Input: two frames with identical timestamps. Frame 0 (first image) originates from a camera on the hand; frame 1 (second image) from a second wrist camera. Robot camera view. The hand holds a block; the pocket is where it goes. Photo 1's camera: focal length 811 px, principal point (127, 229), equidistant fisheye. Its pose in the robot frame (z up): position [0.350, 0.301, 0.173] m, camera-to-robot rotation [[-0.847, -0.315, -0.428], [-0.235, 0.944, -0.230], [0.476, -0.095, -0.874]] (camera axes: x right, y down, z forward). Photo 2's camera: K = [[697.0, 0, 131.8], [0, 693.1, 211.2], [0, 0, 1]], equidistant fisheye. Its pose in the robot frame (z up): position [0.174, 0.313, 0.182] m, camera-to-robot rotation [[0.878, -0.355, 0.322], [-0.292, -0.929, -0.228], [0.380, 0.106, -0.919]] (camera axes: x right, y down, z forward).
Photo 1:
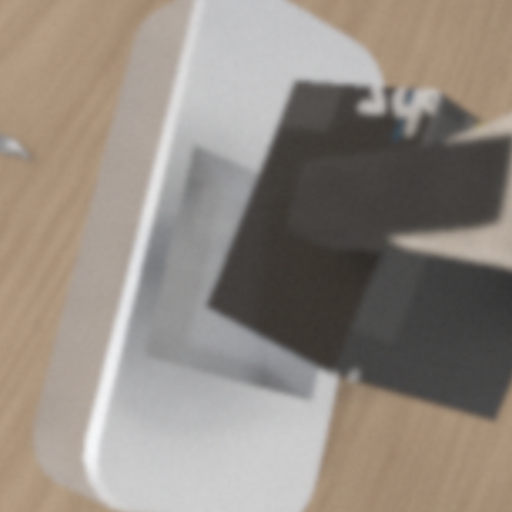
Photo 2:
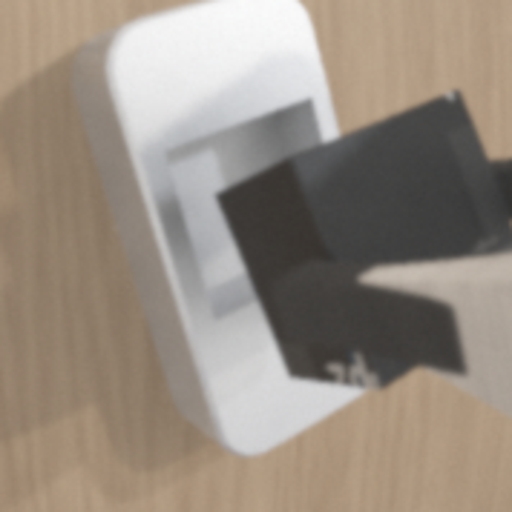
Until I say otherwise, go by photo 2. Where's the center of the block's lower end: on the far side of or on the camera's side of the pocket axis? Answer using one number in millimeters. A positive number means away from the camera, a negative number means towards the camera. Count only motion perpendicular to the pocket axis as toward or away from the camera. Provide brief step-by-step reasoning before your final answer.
Photo 2: leading end at (330, 249), pocket at (265, 206)
Photo 1: leading end at (334, 230), pocket at (256, 278)
Let g be the gap along the axis, d the offset away from photo 2's camera, and s the offset downward in photo 2
s ≈ 6.6 mm
In photo 2 it looks 15.7 mm out along the axis: 0.56 g + 0.83 d - 0.03 s = 15.7
In photo 1 it looks 14.9 mm out along the axis: 0.61 g - 0.5 d + 0.62 s = 14.9
Solving: g = 21.5 mm, d = 4.6 mm
Final answer: 4.6
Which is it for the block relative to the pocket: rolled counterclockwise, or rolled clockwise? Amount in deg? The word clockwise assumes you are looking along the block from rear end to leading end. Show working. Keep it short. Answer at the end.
Across its leading end, its midline runs from (294, 163) to (363, 333)
Matched to the pocket, that would run from (294, 163) to (363, 333)
So it's rolled about 0°
Final answer: 0°
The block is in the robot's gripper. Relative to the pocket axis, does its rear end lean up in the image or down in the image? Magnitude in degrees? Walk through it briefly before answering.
Leading end at (330, 249)
30 mm back along its center line: (412, 232)
If it were straight, that would be at (429, 273)
The difference has a component of 37.1 px up in the image
At about 5.49 px/mm, that's 37.1 / 5.49 = 6.8 mm
Its rear end leans asin(6.8 / 30) = 13° that way, so its leading end points down in the image
Final answer: 13° up
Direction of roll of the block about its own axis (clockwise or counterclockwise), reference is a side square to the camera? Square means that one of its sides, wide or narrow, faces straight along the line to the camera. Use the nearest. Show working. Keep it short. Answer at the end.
Across its leading end, its midline runs from (294, 163) to (363, 333)
Square to the camera, that would run from (311, 159) to (347, 340)
So it's rolled about 12° counterclockwise
Final answer: Counterclockwise
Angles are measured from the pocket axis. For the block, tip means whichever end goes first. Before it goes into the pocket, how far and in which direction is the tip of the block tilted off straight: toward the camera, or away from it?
11° away from the camera
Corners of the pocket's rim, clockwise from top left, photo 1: (194, 144), (348, 214), (312, 401), (144, 355)
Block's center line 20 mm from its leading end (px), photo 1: (409, 254)
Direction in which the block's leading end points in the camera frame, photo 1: [-0.42, -0.19, 0.89]
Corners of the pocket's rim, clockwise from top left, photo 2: (164, 150), (312, 96), (349, 253), (214, 321)
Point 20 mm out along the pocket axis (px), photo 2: (316, 215)
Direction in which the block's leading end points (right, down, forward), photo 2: [-0.24, 0.15, 0.96]
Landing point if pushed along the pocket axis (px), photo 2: (275, 236)
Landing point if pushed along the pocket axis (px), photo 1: (262, 240)
